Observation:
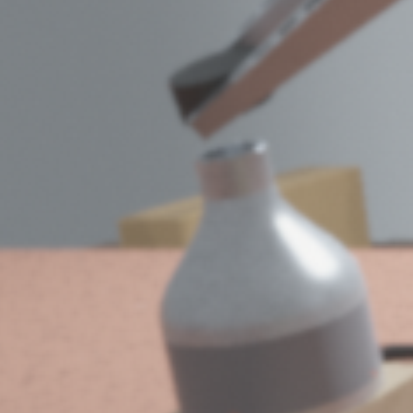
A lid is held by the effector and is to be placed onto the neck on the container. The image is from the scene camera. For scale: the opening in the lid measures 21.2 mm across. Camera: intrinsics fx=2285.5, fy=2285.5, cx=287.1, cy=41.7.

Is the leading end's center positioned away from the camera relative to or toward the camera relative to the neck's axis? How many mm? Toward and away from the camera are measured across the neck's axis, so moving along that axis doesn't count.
Hard to tell from this view: probably between 12.0 mm toward and 9.0 mm away. A closer look or another angle would help.
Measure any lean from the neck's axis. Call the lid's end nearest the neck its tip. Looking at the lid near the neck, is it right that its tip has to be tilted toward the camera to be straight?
Yes
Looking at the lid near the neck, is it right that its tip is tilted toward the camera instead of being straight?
No
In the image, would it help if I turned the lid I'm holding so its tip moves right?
No
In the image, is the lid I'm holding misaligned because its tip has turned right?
Yes
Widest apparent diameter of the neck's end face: 73 px
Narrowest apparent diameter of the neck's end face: 14 px
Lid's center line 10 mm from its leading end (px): (216, 71)
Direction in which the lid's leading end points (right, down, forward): [0.33, 0.91, 0.24]
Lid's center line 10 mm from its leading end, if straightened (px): (221, 69)
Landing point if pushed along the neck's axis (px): (237, 145)
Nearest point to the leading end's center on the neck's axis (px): (221, 110)
